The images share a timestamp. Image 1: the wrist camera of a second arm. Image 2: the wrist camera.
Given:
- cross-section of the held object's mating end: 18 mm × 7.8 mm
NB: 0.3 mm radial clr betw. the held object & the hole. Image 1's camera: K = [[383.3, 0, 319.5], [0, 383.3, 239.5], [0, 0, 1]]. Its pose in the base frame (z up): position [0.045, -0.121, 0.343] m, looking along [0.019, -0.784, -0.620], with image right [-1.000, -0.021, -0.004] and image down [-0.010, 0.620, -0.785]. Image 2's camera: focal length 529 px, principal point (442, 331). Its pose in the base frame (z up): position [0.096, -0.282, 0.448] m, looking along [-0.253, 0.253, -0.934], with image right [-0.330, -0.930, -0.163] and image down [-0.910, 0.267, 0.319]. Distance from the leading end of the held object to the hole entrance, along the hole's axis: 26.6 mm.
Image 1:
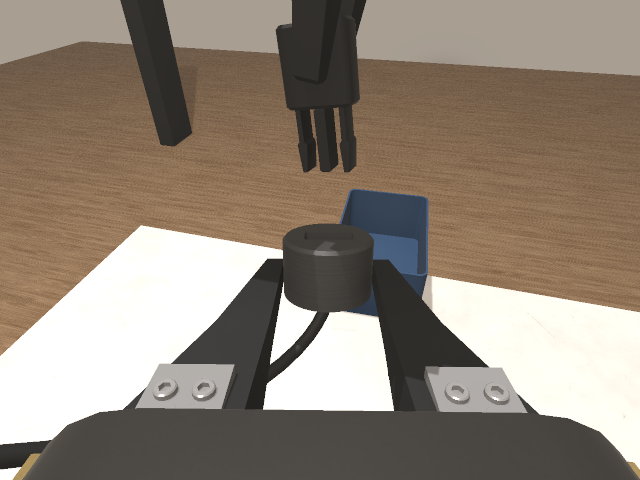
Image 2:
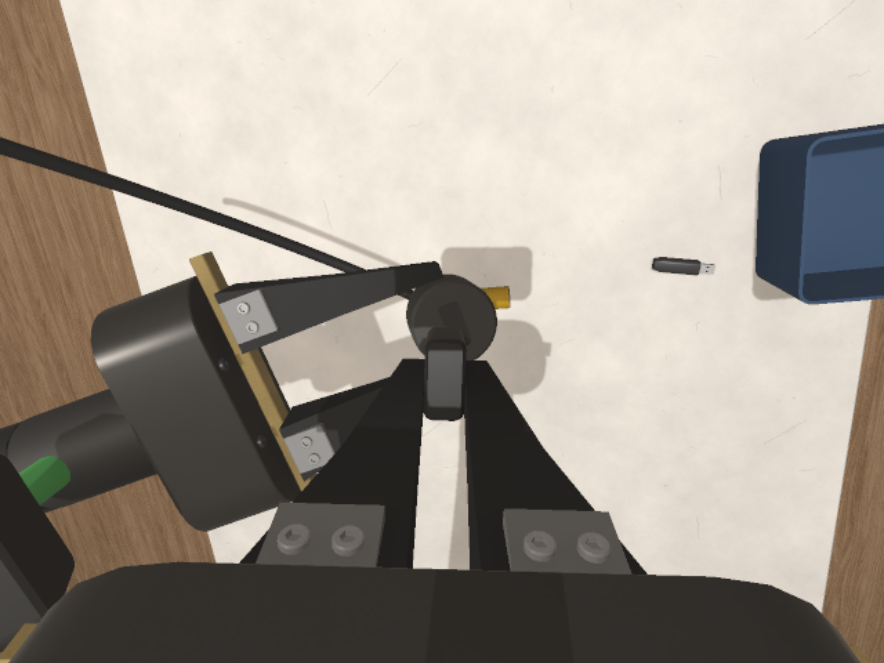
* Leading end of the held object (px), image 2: (444, 350)

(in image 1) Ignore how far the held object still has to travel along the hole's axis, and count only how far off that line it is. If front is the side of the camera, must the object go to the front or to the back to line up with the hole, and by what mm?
To the back, 8.7 mm.
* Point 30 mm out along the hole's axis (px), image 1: (330, 155)

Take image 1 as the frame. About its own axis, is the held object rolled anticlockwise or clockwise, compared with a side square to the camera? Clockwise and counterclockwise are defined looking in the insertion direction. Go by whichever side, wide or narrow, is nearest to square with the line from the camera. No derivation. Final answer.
Clockwise

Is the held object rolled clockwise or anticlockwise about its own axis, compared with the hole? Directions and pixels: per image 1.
Clockwise

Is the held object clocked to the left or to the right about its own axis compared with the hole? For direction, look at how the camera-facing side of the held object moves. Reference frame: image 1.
Left

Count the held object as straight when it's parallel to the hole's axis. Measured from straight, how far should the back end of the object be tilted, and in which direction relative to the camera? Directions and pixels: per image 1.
6.7°, away from the camera
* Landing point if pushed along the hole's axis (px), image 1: (328, 243)
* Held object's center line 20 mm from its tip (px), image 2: (444, 362)

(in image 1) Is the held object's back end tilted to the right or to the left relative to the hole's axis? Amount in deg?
6.5° left

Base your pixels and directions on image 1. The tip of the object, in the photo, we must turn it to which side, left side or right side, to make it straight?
left
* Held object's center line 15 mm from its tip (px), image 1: (325, 122)
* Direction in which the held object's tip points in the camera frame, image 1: [0.11, 0.89, 0.44]
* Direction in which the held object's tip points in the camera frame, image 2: [0.00, -0.15, 0.99]
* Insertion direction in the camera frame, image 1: [0.00, 0.94, 0.34]
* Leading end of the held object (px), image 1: (329, 168)
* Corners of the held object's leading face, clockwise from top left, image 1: (303, 172), (312, 165), (356, 165), (349, 172)
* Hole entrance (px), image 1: (329, 235)
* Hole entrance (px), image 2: (455, 325)
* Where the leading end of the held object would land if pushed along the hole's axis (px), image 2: (434, 333)
